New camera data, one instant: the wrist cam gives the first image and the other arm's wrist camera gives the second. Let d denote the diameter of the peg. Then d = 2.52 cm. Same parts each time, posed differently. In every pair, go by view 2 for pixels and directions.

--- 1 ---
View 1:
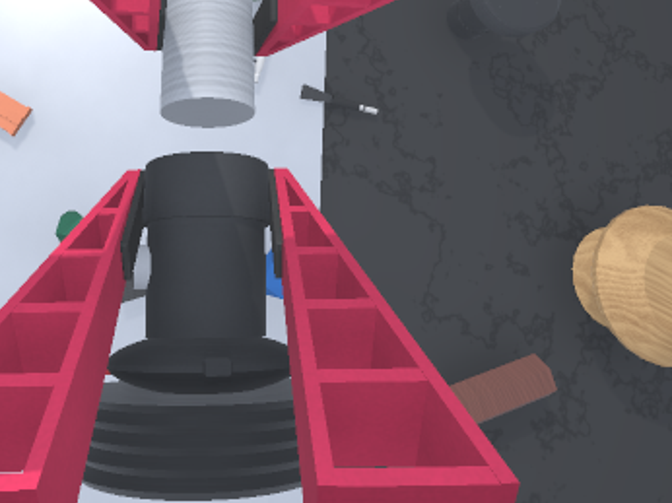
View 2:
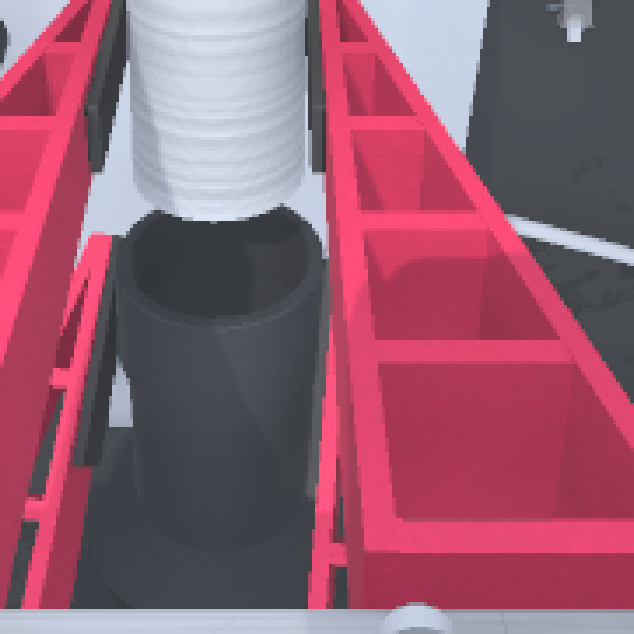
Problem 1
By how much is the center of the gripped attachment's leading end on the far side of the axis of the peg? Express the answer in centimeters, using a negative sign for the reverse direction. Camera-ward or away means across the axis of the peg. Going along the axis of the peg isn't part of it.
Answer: 0.00
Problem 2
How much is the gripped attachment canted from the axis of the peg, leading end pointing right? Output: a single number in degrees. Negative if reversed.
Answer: 0

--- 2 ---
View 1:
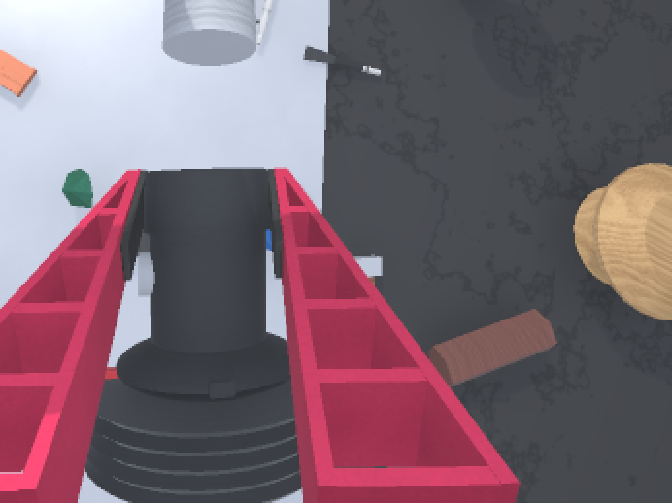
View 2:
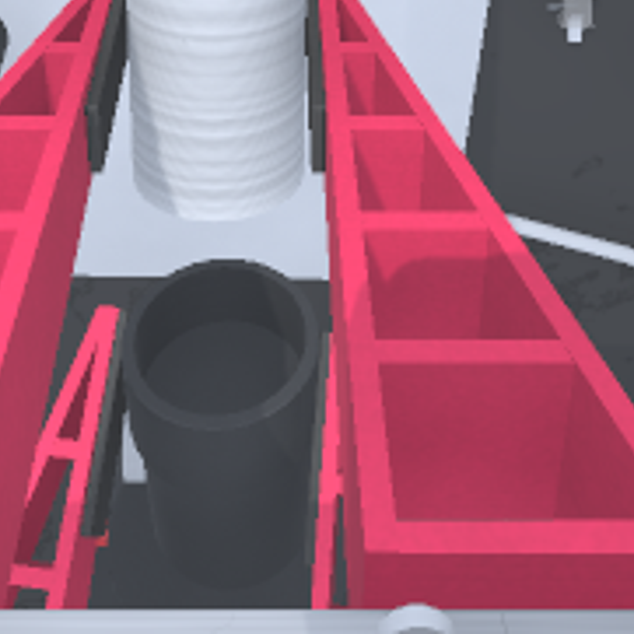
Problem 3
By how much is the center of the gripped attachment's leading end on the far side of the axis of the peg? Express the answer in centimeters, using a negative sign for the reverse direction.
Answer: 0.38
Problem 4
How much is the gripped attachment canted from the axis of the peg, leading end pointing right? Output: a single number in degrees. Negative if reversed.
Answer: -3

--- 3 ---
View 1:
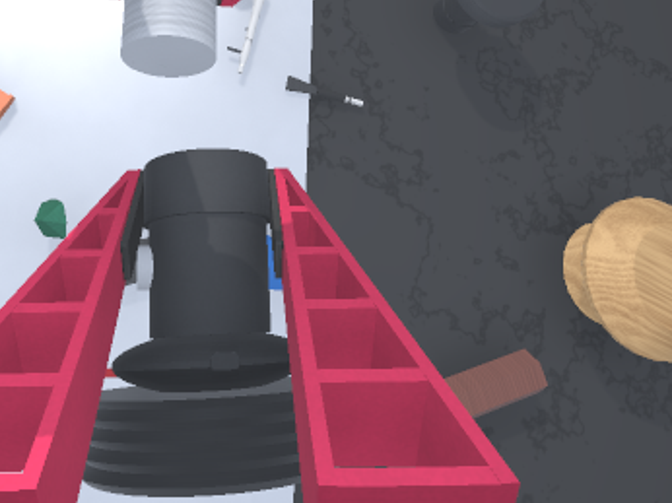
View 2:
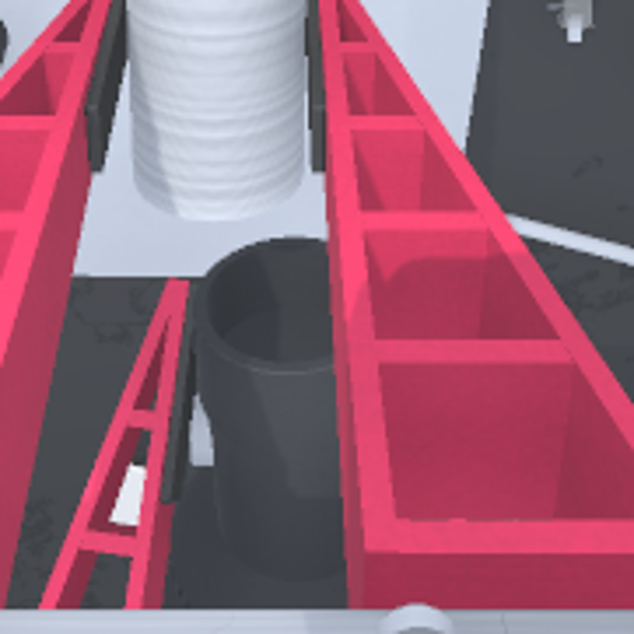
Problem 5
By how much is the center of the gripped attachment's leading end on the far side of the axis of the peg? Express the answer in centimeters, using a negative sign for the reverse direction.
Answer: 0.61
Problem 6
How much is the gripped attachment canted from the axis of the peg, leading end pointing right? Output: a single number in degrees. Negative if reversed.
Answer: -2

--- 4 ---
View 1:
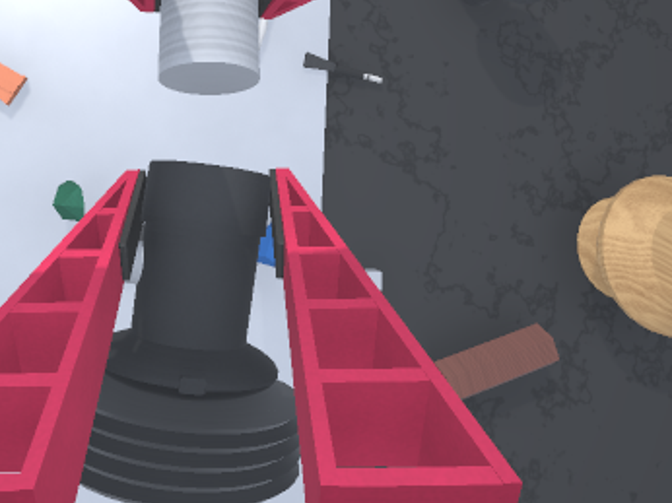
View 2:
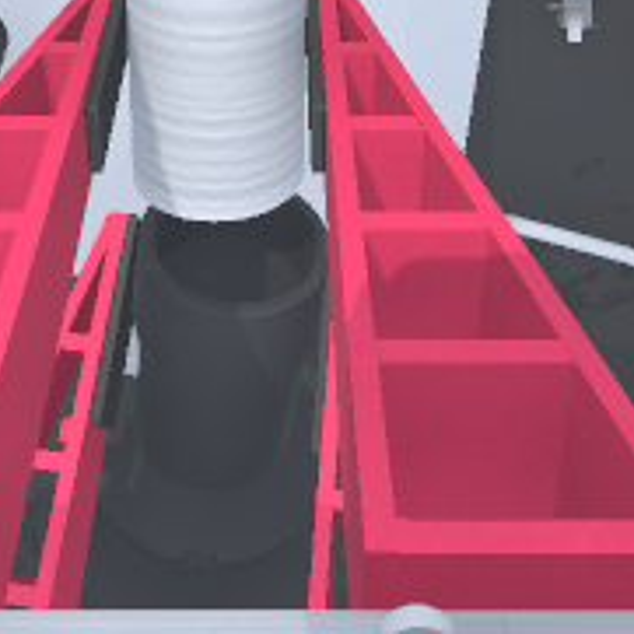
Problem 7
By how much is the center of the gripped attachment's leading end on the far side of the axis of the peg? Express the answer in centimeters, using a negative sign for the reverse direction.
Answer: 1.17
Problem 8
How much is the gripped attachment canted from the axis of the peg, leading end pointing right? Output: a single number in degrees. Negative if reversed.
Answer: 7

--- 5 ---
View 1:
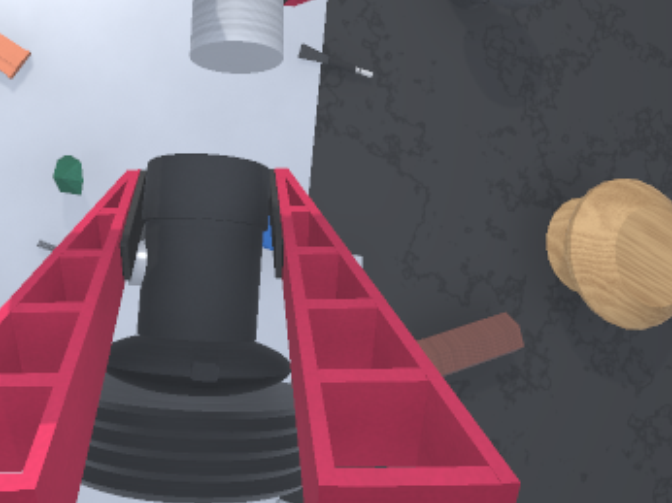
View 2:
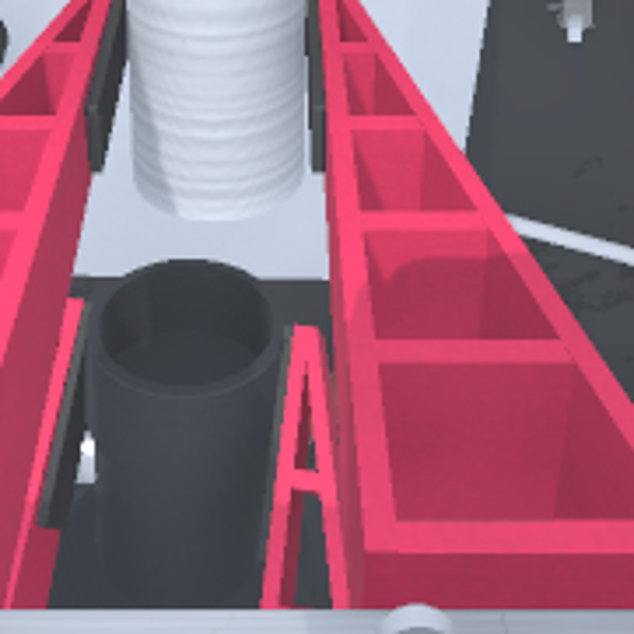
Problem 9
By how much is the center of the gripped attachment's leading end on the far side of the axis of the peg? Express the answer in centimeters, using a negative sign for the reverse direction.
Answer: 0.39
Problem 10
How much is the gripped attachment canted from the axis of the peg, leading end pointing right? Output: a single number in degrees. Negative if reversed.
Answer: 2
